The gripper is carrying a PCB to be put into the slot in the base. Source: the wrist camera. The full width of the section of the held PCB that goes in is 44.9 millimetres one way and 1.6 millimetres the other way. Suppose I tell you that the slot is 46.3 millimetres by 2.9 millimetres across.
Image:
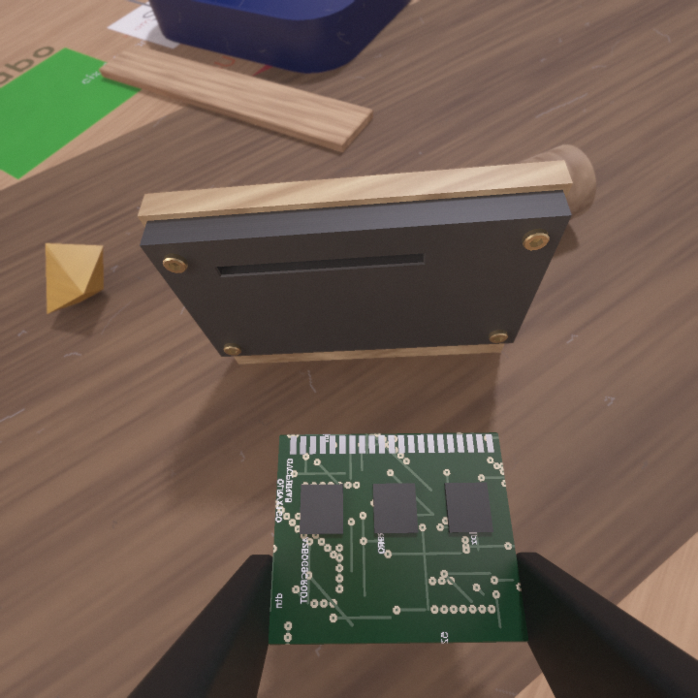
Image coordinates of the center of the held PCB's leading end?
(388, 434)
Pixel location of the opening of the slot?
(319, 265)
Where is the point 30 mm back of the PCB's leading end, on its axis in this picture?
(396, 600)
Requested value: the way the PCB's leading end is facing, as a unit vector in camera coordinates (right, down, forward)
[-0.01, -0.92, 0.40]
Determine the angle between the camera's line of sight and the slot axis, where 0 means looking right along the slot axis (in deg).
50°
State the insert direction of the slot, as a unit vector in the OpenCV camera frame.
[0.00, -0.87, 0.49]
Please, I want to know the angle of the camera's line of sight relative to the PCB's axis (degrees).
78°
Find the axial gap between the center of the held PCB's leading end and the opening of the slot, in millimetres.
35.1 mm
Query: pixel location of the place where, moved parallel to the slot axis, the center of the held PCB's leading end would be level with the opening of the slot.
(382, 296)
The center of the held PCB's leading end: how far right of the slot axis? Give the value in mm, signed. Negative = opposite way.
14.7
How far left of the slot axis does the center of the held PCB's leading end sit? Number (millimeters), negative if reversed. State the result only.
-14.7
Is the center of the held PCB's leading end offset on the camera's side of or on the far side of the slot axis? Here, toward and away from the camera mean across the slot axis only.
far side
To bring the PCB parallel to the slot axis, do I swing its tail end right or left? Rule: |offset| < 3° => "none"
none
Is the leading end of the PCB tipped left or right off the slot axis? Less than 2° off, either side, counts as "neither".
neither
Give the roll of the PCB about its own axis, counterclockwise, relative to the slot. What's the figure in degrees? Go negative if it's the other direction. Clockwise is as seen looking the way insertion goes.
-5
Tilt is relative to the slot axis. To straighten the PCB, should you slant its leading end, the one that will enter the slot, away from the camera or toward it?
away
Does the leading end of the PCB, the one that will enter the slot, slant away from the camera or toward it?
toward
